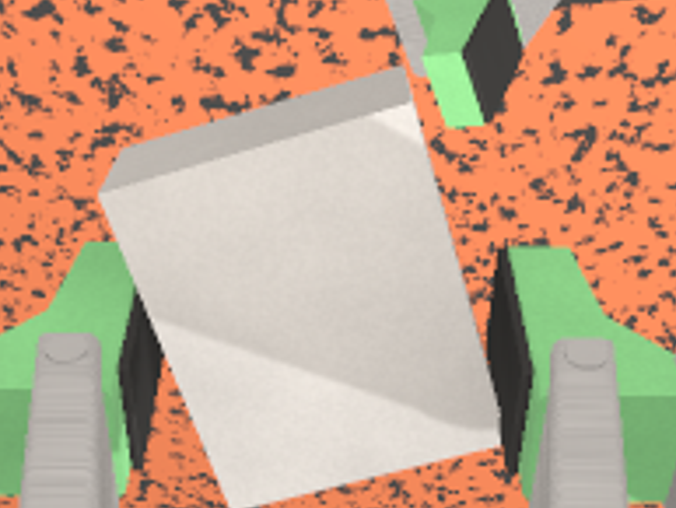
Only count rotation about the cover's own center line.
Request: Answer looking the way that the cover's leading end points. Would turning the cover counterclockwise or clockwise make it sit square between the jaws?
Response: Clockwise
